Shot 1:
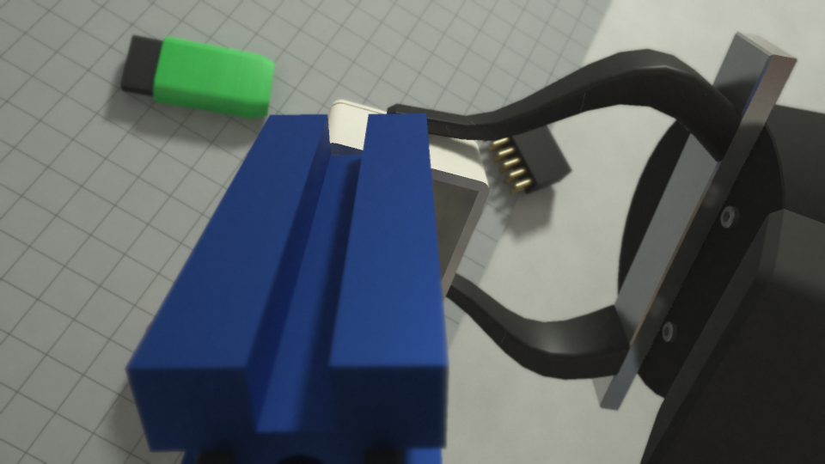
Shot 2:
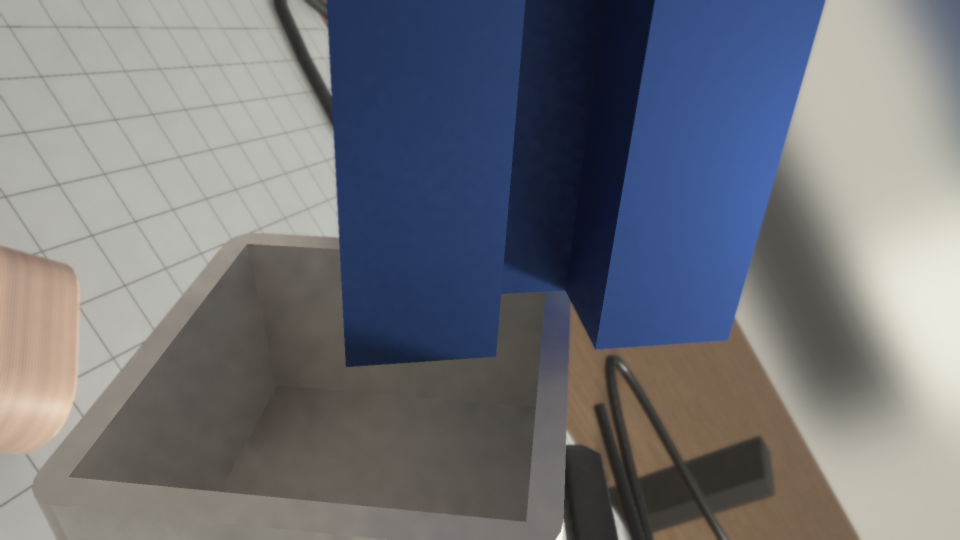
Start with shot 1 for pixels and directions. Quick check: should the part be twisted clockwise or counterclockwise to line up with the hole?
clockwise

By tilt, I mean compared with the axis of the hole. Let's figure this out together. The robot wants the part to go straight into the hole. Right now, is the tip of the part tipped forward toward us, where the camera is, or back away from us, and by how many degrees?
Back away from us, 3.6 degrees.

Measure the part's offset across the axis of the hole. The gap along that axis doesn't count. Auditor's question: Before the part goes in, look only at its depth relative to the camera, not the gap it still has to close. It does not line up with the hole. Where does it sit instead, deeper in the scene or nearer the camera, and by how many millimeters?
Nearer the camera, 14 mm

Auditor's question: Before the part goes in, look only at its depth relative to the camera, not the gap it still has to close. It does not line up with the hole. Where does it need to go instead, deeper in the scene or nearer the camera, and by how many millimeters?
Deeper in the scene, 14 mm

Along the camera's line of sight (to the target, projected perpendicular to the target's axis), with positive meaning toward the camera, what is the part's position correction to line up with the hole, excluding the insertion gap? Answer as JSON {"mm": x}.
{"mm": -14}

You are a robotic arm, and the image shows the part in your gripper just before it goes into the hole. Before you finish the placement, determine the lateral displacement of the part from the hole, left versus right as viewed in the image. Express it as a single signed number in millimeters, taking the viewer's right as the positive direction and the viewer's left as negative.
-8 mm

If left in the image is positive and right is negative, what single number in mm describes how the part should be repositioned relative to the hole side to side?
-8 mm
